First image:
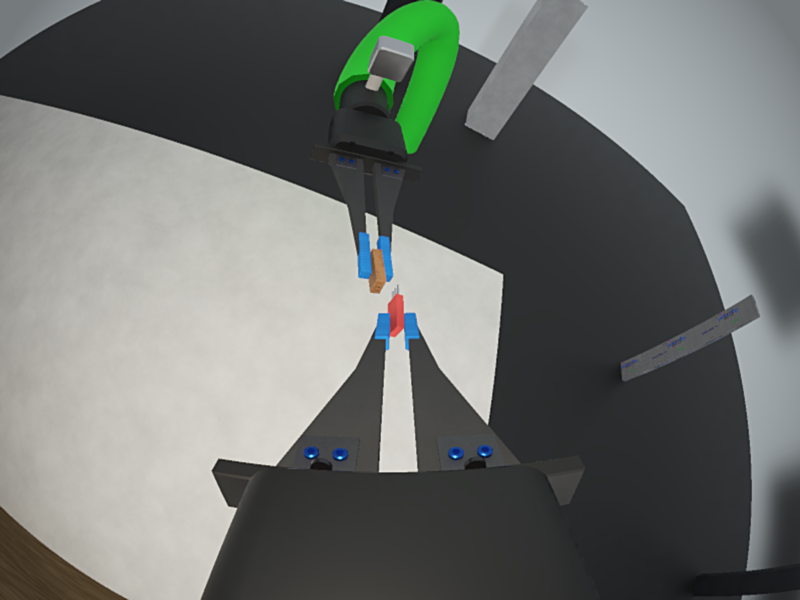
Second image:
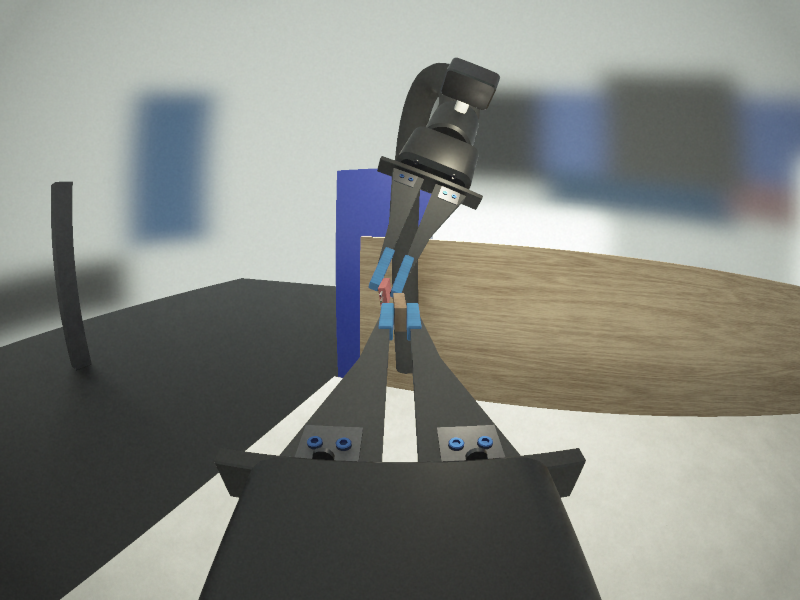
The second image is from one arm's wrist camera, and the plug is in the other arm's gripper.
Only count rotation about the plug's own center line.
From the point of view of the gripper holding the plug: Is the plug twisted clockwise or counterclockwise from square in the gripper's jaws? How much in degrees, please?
clockwise, 27 degrees
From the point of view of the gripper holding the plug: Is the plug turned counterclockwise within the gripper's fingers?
no
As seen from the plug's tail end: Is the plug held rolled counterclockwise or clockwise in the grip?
clockwise
